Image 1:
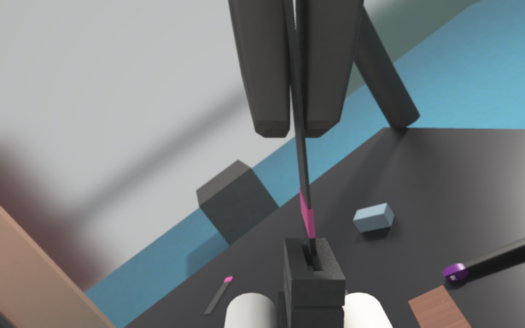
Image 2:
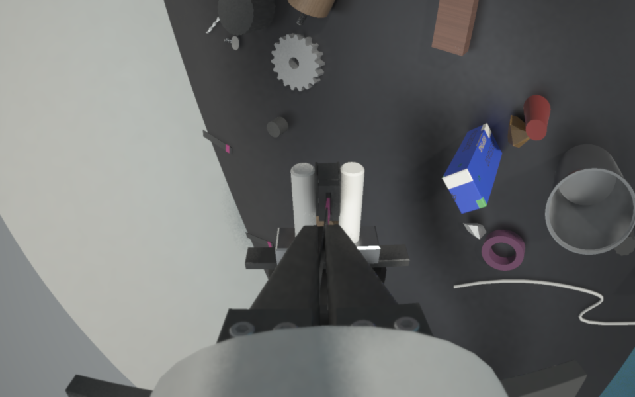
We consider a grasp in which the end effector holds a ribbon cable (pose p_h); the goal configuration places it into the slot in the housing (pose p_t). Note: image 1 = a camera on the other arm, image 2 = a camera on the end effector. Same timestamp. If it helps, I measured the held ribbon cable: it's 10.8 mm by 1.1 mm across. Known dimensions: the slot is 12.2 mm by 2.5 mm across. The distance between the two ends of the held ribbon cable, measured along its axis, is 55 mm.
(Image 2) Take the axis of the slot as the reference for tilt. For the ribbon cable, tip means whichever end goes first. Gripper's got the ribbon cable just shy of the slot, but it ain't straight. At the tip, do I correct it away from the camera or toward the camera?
Away
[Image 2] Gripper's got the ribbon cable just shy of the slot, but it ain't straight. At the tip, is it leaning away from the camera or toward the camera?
Toward
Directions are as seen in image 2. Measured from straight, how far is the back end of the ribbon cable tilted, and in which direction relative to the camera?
8.6°, away from the camera
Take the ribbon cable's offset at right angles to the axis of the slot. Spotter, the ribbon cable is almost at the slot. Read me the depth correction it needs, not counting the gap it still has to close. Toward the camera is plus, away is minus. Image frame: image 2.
-2.6 mm
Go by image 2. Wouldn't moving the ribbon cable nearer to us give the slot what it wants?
No
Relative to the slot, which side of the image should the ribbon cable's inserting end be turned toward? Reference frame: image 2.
Left
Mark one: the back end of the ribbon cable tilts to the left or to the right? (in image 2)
left
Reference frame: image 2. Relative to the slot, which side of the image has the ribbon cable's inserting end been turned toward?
Right
